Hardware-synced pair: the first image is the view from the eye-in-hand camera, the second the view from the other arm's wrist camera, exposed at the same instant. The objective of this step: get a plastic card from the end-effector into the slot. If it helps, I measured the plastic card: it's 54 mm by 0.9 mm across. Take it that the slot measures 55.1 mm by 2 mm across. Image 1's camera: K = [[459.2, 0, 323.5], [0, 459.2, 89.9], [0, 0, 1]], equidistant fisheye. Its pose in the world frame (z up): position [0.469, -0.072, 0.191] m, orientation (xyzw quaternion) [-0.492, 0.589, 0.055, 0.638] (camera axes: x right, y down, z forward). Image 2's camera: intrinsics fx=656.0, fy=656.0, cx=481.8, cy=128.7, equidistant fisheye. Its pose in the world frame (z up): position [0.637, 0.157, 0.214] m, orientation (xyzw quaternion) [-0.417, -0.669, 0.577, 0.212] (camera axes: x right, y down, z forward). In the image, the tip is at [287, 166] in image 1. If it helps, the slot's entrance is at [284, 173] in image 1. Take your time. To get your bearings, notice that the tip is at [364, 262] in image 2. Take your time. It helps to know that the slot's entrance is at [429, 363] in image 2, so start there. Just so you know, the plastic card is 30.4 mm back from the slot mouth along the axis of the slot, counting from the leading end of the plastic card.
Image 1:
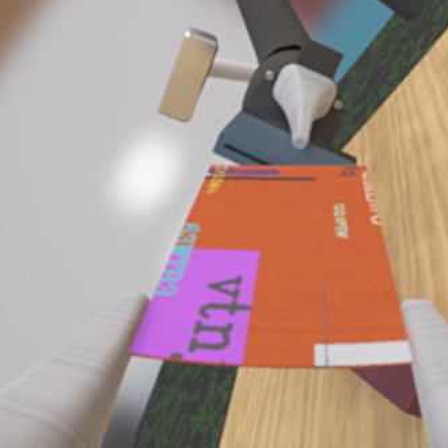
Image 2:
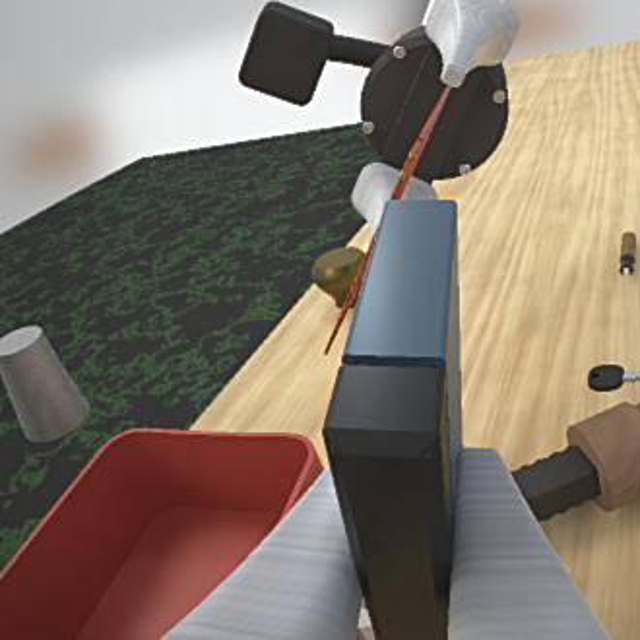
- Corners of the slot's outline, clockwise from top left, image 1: [226, 144], [344, 198], [342, 201], [225, 148]
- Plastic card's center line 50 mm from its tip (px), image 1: [278, 254]
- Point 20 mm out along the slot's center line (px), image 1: [277, 193]
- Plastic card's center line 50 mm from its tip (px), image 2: [403, 184]
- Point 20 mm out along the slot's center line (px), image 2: [436, 297]
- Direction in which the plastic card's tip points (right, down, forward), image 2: [-0.05, 0.25, -0.97]
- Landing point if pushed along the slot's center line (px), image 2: [337, 355]
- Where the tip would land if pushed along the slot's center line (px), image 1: [297, 140]
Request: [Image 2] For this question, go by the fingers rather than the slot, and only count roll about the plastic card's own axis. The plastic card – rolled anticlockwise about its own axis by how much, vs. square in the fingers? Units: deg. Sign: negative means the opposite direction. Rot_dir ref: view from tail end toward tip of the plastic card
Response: 0.1
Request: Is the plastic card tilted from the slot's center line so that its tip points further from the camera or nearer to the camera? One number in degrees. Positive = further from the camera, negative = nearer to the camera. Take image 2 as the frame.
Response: -5.3
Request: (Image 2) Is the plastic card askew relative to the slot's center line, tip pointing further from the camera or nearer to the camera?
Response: Nearer
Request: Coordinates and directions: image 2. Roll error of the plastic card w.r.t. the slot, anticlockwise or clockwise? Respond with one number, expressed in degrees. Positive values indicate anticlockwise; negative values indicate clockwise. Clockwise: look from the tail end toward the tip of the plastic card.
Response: 24.4
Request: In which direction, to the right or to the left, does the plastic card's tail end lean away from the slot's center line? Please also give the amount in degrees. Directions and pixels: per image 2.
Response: Right, 4.4°
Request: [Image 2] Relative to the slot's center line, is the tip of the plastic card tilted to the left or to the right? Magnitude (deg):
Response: Left, 4.4°
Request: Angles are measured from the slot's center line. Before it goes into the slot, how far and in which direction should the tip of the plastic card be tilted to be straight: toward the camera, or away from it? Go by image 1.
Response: 3.7° away from the camera
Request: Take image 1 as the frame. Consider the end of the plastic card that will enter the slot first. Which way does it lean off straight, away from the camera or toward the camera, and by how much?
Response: Toward the camera, 3.7°
